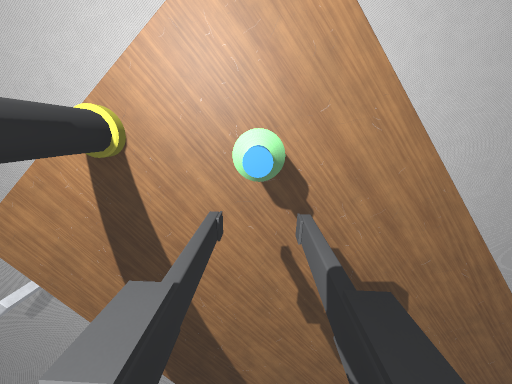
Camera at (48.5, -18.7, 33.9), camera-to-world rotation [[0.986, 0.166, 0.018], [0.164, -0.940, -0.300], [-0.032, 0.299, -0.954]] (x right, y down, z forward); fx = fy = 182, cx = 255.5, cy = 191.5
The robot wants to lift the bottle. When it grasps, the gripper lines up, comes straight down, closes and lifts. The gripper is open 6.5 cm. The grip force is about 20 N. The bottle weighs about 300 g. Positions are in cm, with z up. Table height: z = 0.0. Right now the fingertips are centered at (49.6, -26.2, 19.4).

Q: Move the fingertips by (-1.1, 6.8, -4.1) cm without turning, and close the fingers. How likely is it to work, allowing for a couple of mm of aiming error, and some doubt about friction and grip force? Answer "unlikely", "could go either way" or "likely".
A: could go either way

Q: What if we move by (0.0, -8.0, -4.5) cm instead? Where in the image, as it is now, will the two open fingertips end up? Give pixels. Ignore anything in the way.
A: (223, 262) and (275, 264)

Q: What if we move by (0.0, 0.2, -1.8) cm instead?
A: (227, 212) and (293, 214)

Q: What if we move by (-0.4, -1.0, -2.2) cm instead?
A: (222, 220) and (286, 222)

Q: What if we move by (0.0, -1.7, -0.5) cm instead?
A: (222, 235) and (291, 238)

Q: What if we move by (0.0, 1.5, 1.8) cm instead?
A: (220, 215) and (305, 218)

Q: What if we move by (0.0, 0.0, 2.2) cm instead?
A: (217, 235) and (301, 238)

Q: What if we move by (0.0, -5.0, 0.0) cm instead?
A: (217, 267) and (284, 270)

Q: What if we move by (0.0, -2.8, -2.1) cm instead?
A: (224, 237) and (286, 239)
